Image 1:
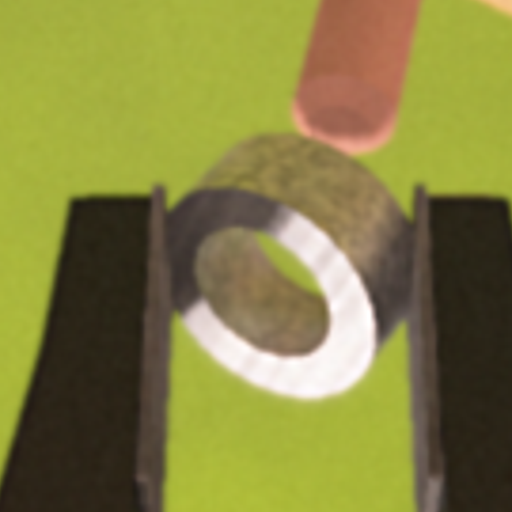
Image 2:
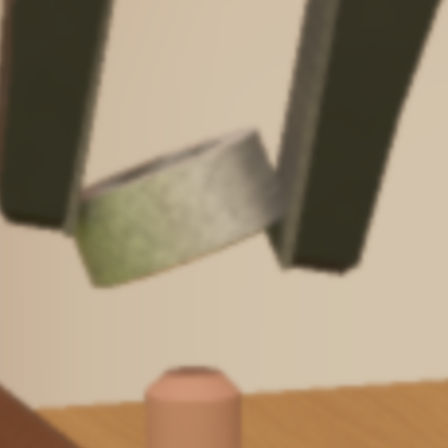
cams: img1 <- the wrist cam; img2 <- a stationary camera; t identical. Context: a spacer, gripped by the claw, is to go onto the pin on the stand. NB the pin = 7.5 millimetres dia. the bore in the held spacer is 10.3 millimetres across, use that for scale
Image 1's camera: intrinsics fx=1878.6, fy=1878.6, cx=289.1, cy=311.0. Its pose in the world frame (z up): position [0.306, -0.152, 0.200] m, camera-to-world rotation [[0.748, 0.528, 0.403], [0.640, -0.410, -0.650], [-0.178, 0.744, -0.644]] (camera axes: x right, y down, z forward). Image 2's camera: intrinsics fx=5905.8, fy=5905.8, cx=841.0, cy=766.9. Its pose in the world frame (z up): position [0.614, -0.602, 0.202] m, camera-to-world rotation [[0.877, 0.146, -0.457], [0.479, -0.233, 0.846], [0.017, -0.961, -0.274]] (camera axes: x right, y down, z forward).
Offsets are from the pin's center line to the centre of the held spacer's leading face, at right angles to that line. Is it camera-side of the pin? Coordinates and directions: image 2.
Yes.
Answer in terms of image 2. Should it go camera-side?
No.
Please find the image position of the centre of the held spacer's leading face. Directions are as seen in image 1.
(316, 235)
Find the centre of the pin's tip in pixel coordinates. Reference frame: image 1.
(340, 129)
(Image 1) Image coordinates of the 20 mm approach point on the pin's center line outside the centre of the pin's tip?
(289, 344)
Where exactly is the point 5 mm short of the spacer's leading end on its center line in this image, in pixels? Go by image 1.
(278, 276)
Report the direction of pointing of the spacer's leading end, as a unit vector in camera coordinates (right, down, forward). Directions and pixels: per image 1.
[0.50, -0.57, 0.65]
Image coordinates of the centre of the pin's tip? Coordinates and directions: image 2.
(192, 372)
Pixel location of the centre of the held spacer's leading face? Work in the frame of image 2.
(191, 251)
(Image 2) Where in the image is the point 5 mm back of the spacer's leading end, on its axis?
(168, 190)
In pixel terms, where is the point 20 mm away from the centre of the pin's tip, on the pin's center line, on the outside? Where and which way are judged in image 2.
(189, 117)
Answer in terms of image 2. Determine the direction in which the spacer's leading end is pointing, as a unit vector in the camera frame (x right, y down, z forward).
[0.34, 0.91, 0.22]
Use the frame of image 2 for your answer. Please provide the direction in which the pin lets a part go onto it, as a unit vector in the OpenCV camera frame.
[-0.02, 0.96, 0.27]
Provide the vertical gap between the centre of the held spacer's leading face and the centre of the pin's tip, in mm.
9.7 mm
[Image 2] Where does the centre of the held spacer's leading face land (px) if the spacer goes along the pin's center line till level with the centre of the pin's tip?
(193, 374)
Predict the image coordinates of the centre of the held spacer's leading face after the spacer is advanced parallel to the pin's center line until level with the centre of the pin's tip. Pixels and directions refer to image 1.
(340, 135)
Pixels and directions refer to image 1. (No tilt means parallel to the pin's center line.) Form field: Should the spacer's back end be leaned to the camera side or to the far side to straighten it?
The back end should be leaned 4° to the far side.
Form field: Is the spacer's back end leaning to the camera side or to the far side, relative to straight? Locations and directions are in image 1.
The back end leans 4° to the camera side.
